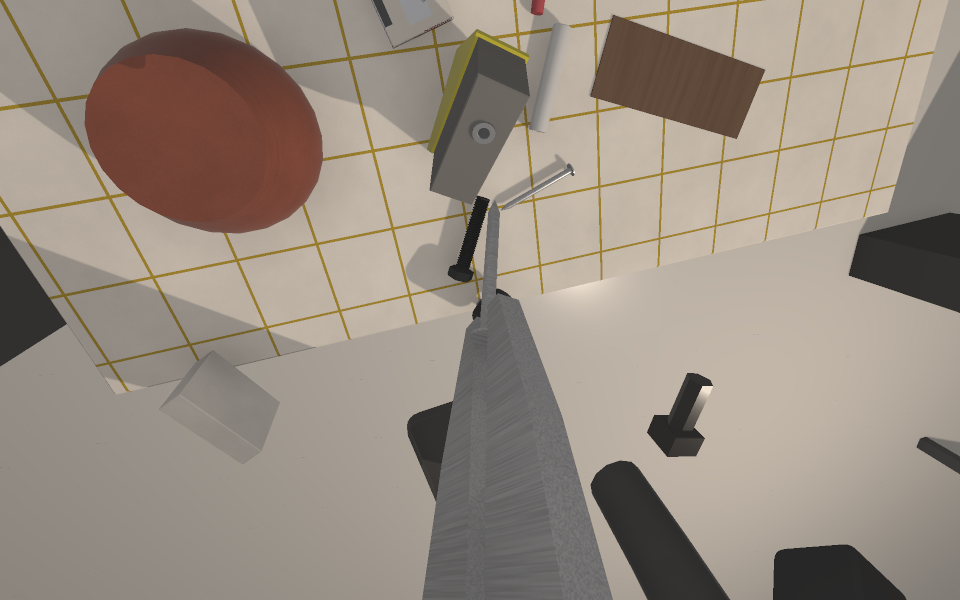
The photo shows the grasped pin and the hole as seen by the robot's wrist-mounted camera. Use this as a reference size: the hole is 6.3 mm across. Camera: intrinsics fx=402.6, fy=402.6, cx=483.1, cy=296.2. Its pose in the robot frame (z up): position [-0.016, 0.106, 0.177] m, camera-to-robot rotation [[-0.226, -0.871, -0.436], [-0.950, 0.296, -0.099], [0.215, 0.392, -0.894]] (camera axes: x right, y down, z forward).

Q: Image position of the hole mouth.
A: [483, 133]
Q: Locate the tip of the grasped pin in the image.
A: [494, 201]
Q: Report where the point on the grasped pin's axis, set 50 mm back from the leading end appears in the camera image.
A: [488, 298]
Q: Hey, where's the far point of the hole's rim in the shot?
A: [483, 139]
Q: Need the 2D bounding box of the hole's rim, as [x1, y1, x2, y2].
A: [478, 128, 489, 139]
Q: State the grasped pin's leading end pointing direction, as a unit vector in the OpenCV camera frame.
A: [0.06, -0.81, 0.59]
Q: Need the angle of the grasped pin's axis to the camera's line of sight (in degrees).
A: 40.4°
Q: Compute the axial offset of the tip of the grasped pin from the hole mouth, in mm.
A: 66 mm
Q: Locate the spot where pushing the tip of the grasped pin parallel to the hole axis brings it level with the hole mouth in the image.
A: [492, 115]
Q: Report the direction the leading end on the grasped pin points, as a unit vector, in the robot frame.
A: [0.43, -0.35, -0.83]
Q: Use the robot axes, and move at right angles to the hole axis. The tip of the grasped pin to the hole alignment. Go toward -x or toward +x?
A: -x
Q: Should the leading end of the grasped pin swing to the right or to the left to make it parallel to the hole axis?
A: Left
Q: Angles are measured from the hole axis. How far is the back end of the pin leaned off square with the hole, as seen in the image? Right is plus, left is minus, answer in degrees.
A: -3.3°
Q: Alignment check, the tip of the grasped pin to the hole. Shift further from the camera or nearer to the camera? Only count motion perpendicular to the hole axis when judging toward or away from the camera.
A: Further
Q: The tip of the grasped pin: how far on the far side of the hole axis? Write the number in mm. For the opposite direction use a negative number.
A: -10
